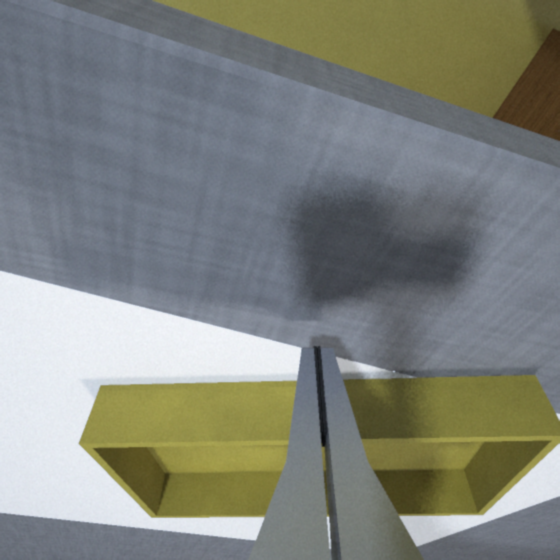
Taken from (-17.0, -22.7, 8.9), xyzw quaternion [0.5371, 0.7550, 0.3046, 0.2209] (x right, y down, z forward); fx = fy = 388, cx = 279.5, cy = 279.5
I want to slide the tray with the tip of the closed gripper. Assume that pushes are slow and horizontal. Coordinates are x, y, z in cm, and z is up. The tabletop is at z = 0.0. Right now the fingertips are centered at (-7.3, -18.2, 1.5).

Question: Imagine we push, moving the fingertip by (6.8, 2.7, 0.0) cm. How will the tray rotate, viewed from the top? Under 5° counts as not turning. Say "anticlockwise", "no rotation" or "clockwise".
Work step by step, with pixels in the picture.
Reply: The push goes from (316, 354) to (312, 447).
In the picture, it goes mostly down.
The center of mass is at (313, 446). Projected to the push's height, it's at (314, 462).
The push's line passes through the center of mass.
Pushing down, through the center of mass, slides it with almost no turn.
Answer: no rotation

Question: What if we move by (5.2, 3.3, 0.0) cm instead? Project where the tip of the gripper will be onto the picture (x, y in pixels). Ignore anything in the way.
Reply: (339, 434)
